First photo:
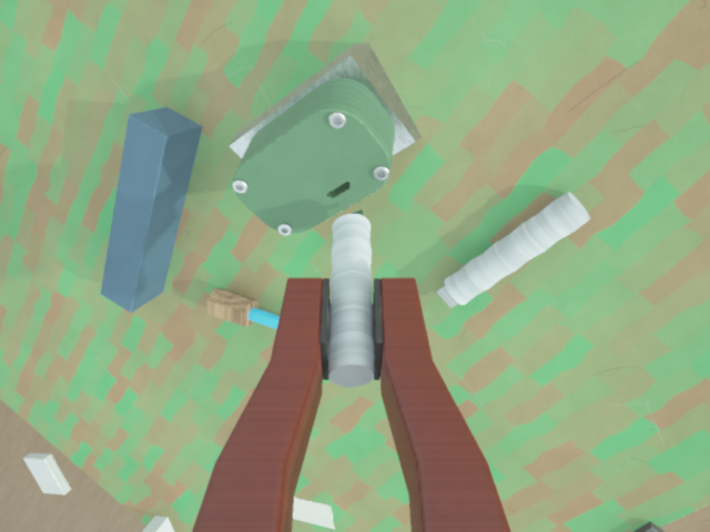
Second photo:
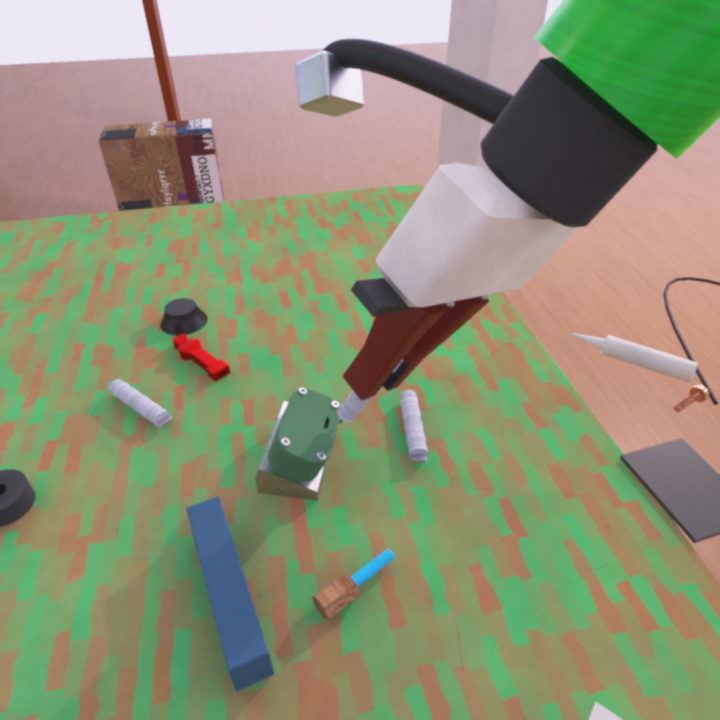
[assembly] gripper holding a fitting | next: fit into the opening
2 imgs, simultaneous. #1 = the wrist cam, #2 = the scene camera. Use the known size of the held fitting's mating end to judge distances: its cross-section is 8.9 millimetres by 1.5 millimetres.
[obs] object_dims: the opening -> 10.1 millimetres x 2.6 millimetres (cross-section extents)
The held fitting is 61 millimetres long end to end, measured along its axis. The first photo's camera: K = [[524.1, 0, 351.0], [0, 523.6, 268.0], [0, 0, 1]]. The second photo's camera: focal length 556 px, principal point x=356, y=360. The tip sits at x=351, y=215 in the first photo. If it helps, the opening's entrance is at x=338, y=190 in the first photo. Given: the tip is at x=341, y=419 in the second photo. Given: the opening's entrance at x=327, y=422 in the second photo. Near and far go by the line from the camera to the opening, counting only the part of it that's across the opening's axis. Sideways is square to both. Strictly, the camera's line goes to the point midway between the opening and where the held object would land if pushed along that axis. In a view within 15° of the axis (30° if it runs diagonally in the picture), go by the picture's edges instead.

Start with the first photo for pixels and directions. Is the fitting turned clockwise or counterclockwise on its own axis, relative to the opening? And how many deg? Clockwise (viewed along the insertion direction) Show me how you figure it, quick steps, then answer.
Across its tip, its midline runs from x=339, y=219 to x=363, y=210
Matched to the opening, that would run from x=341, y=221 to x=361, y=209
So it's rolled about 11° clockwise
Final answer: Clockwise, 11°
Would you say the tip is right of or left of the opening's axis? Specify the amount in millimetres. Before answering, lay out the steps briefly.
Tip at x=351, y=215, opening at x=338, y=190
Gap along the axis ≈ 6.3 mm
Pushed straight in, it lands at x=353, y=203
Its miss has a component of 17.1 px right
Scale that way ≈ 2.98 px/mm
Offset = 17.1 / 2.98 = 5.7 mm
Final answer: Right, 5.7 mm
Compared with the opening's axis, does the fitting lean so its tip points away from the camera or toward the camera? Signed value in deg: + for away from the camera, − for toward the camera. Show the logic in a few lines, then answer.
If it were straight, the fitting would be seen about 39° from end-on
It's seen about 42° from end-on
Its back end leans 42 - 39 = 3° away from the camera, so its tip points toward the camera
Final answer: -3
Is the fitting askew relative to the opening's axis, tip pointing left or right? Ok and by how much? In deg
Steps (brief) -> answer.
Tip at x=351, y=215
50 mm back along its center line: x=351, y=341
If it were straight, that would be at x=328, y=333
The difference has a component of 24.0 px right
At about 3.79 px/mm, that's 24.0 / 3.79 = 6.3 mm
Its back end leans asin(6.3 / 50) = 7° that way, so its tip points left
Final answer: Left, 7°
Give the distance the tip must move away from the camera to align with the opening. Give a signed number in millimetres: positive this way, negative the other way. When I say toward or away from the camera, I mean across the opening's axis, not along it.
-4.0
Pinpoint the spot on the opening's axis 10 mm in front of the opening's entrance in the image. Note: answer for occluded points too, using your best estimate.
x=334, y=209
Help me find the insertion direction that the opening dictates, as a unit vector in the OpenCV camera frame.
[0.12, -0.69, 0.71]
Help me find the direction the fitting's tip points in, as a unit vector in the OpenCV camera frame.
[0.00, -0.74, 0.67]
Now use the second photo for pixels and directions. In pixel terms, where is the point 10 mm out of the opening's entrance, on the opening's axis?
x=332, y=413
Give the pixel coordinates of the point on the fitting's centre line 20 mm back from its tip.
x=357, y=400
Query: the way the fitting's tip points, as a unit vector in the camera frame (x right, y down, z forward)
[-0.50, 0.65, 0.58]
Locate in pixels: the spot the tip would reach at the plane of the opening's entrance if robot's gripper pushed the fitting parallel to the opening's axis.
x=337, y=426
